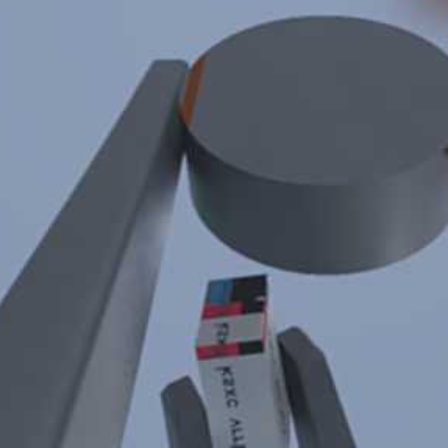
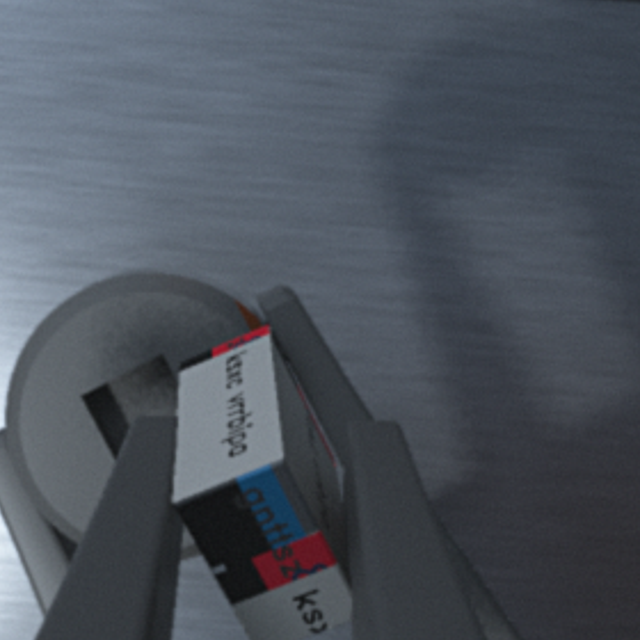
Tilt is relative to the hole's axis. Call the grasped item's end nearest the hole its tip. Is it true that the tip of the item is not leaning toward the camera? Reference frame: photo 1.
Yes
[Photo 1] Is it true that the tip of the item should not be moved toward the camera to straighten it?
No
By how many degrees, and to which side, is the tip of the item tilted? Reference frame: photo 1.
6° to the left
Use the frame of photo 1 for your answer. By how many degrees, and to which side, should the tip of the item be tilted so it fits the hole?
6° to the right
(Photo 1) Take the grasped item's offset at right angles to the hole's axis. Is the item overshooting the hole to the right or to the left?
left
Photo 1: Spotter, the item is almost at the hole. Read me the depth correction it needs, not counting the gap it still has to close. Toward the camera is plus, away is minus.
+3 mm
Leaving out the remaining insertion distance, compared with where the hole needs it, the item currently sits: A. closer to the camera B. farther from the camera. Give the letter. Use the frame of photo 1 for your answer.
B
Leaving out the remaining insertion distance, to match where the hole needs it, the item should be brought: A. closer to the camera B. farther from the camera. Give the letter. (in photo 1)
A
